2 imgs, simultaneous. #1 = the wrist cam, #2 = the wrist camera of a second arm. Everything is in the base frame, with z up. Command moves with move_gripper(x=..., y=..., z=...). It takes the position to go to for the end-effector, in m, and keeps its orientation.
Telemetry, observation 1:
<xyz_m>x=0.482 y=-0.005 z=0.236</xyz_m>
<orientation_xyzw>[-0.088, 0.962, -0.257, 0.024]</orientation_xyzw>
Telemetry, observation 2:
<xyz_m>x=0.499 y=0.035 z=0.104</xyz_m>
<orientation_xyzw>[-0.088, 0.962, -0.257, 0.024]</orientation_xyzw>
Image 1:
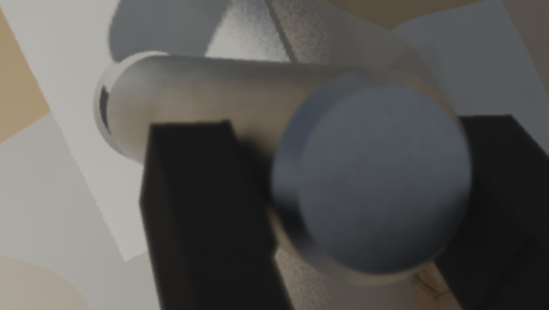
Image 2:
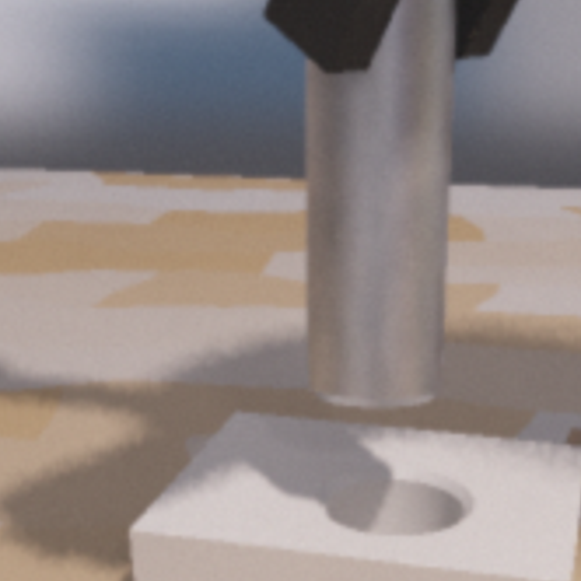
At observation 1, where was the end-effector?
x=0.482 y=-0.005 z=0.236
